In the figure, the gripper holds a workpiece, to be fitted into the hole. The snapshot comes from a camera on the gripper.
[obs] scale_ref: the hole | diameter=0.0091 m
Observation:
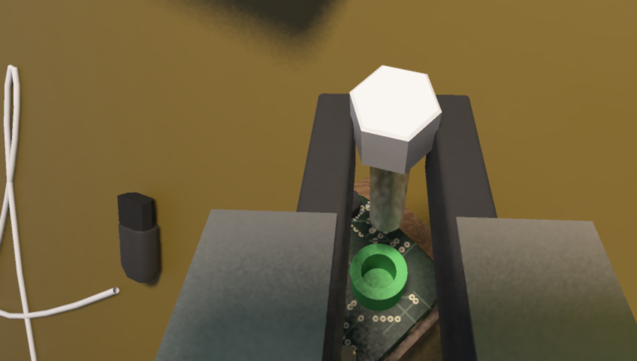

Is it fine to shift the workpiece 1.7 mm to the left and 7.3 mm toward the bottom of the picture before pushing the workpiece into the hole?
No. Tilt the workpiece's tail end 4 degrees toward the bottom of the picture, pivoting on its tip. Then make that move, and slide it straight in.
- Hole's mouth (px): [378, 271]
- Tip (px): [386, 216]
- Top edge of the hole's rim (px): [377, 253]
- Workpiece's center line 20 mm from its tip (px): [389, 176]
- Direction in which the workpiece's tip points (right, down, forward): [0.07, 0.44, 0.89]
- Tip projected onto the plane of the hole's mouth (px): [384, 243]
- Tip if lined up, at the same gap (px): [379, 247]
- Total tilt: 4 degrees
